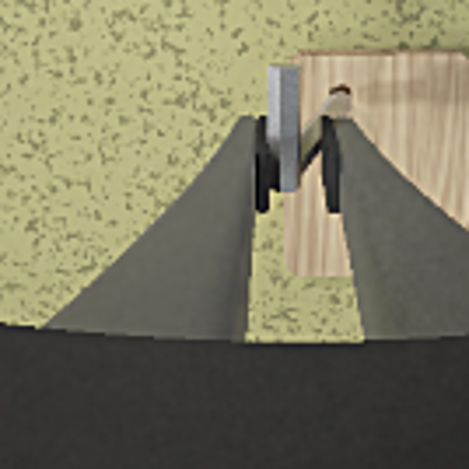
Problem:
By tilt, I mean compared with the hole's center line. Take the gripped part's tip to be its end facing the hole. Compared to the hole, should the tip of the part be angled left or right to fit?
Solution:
Left.
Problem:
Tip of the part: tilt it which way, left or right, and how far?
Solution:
14.9° to the left
